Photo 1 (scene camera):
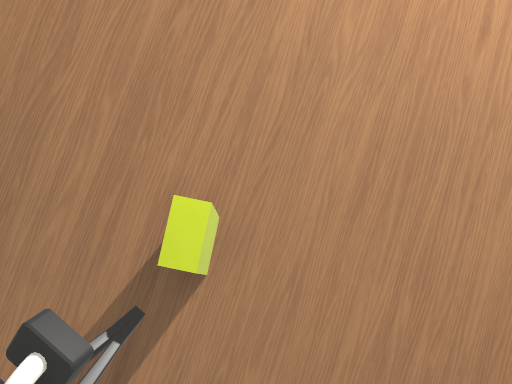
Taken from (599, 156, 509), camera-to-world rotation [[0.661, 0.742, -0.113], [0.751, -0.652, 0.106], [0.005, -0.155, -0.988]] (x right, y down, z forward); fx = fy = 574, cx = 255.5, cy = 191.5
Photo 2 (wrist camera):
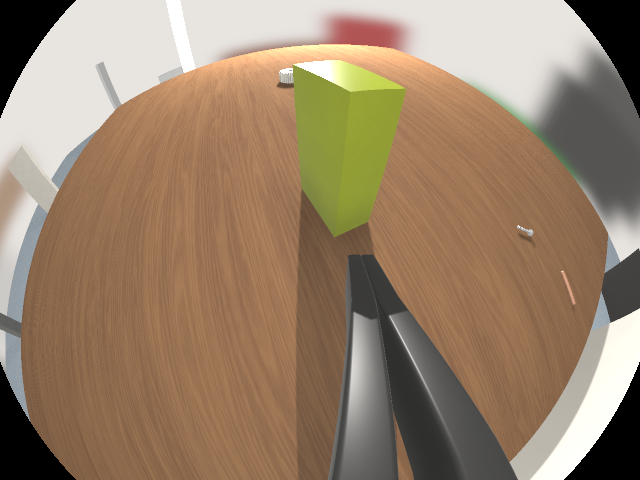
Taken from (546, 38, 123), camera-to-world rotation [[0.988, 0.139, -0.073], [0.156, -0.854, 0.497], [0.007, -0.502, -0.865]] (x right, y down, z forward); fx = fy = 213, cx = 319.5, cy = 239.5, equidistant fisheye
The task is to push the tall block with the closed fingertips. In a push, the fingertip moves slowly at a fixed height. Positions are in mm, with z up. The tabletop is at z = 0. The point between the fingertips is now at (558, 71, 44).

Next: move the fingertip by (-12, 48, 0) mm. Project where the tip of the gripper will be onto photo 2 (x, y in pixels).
(341, 184)

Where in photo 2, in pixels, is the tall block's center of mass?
(337, 151)

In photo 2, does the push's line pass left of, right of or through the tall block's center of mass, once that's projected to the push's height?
Through it

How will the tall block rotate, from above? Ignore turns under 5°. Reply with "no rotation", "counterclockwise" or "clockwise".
no rotation
